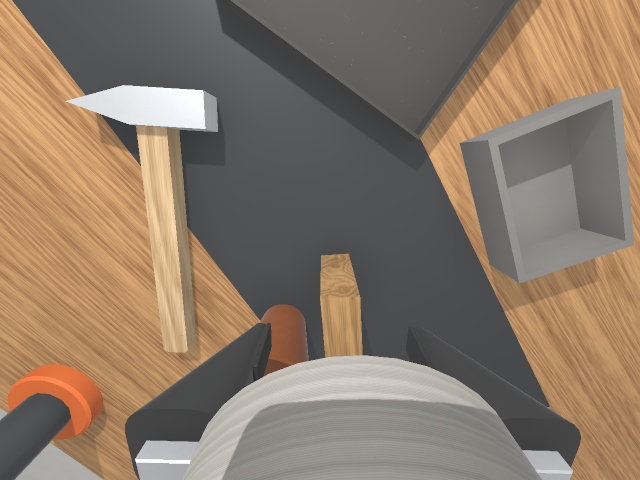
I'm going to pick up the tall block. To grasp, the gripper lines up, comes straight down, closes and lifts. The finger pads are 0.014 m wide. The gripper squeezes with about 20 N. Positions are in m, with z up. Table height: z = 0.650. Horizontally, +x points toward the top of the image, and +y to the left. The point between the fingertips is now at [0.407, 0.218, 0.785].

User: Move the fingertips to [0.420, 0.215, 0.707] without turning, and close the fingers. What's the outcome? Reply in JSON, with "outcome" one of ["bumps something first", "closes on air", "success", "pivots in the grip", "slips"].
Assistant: {"outcome": "closes on air"}
